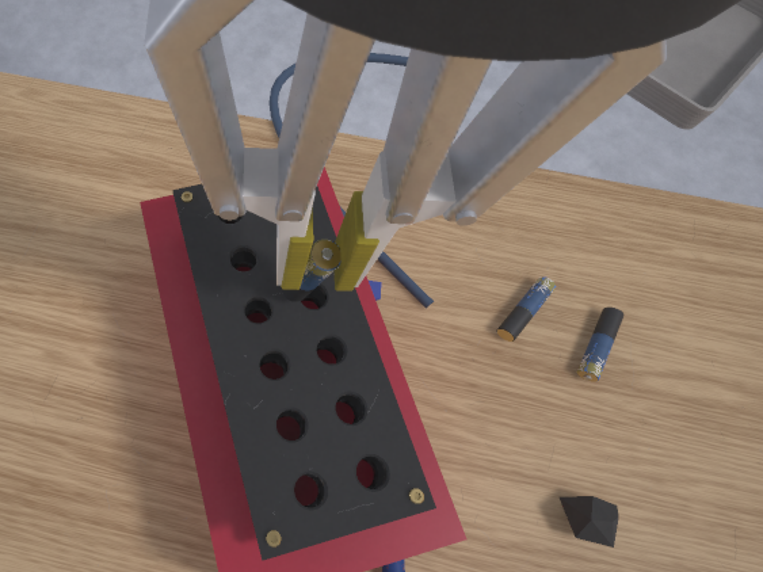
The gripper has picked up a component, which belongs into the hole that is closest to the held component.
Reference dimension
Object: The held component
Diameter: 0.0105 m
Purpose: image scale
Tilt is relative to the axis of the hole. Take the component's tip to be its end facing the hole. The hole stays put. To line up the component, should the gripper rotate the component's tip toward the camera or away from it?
Rotate the tip 4.2° toward the camera.
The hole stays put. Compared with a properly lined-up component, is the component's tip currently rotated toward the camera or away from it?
The tip is rotated 4.2° away from the camera.
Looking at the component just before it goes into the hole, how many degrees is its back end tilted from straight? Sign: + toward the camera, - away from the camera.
+4.2°
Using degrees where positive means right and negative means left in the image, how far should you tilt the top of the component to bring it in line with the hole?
-9.2°
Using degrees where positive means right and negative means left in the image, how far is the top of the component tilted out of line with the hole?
9.2°
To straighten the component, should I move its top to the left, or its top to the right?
Top to the left
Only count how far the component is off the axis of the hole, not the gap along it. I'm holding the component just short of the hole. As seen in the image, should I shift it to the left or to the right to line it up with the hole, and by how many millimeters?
To the right, 7.7 mm
